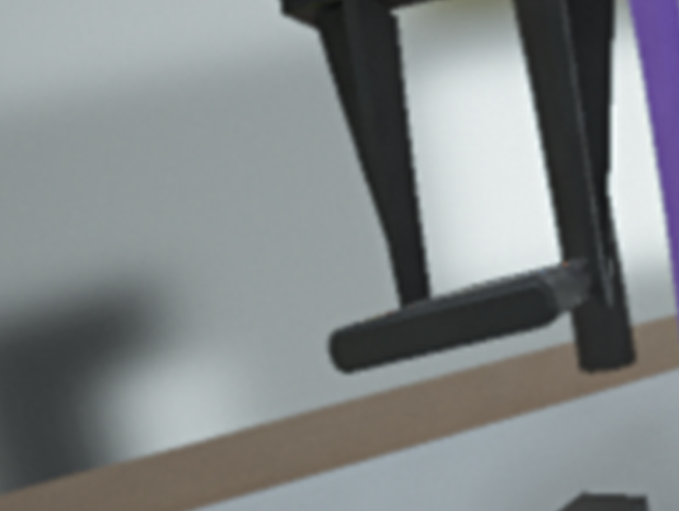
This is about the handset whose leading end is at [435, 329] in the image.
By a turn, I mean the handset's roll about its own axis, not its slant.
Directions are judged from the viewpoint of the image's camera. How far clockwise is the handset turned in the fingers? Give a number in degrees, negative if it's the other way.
-4.6
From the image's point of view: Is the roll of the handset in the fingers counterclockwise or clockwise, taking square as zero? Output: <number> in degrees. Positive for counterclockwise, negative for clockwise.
4.6
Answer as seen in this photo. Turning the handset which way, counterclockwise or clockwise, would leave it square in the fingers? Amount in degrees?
4.6 deg clockwise
